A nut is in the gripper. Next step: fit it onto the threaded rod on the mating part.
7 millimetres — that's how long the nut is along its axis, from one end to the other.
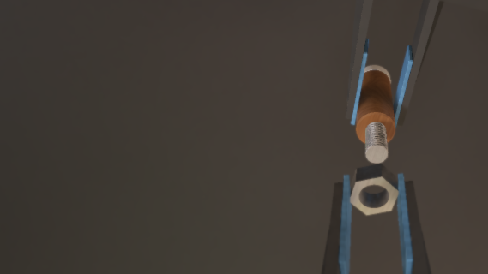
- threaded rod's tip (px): [376, 154]
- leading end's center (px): [373, 182]
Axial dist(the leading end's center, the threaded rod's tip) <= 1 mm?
no
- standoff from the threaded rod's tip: 2.11 cm
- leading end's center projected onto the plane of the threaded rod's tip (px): [372, 144]
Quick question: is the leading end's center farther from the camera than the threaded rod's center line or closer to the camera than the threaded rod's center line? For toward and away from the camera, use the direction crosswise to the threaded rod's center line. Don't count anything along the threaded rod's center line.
closer
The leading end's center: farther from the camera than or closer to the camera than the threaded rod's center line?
closer
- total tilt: 0°
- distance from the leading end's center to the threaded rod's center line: 0.43 cm
